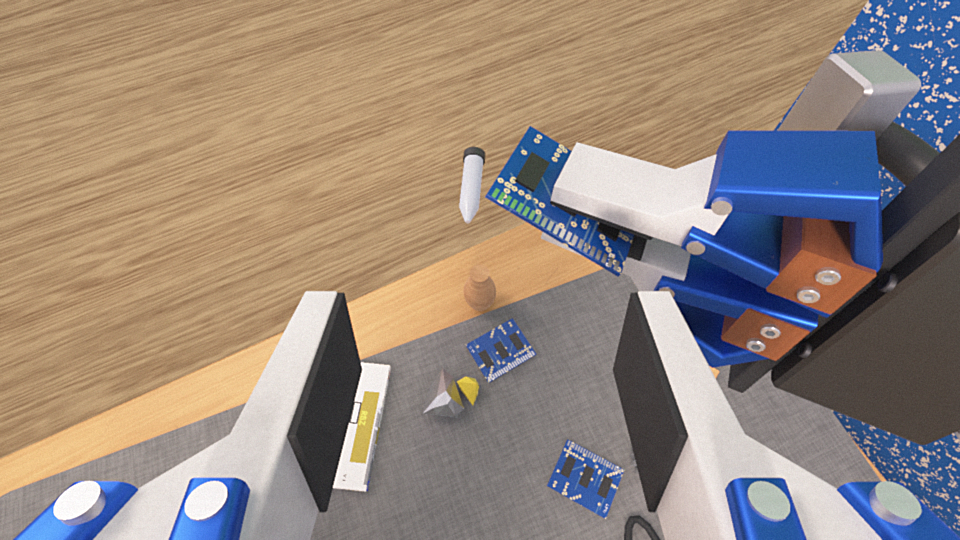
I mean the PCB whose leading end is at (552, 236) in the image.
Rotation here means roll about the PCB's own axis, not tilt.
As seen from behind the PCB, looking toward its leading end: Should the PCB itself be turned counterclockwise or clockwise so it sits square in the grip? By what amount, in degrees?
15° clockwise

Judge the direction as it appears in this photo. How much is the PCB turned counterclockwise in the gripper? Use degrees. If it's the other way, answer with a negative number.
-15
